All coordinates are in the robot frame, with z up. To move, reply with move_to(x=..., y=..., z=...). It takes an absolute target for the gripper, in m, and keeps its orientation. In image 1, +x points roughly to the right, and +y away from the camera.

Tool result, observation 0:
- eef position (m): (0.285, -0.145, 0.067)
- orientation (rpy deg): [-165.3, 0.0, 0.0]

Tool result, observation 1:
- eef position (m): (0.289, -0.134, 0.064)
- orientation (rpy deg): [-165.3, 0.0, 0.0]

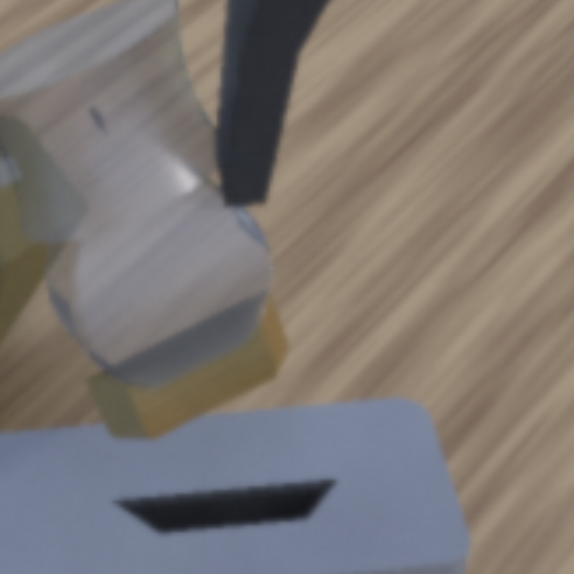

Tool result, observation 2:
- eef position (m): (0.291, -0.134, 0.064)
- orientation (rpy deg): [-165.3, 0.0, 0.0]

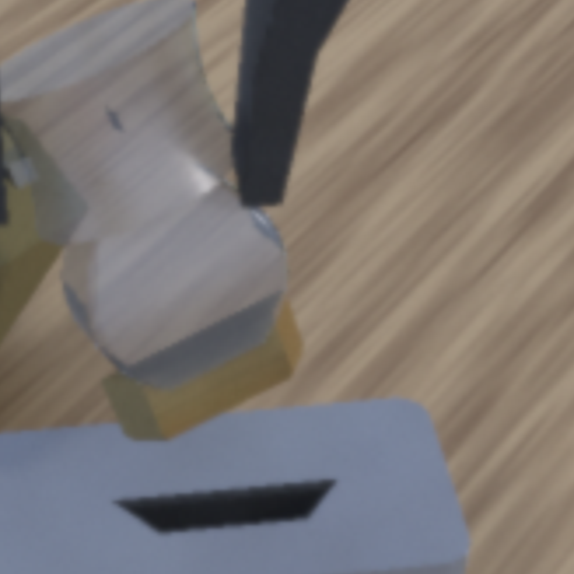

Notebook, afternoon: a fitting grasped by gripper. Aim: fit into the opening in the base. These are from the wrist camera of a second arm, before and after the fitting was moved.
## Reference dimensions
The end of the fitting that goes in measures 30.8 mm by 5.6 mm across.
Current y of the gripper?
-0.134 m
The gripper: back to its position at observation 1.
move_to(x=0.289, y=-0.134, z=0.064)
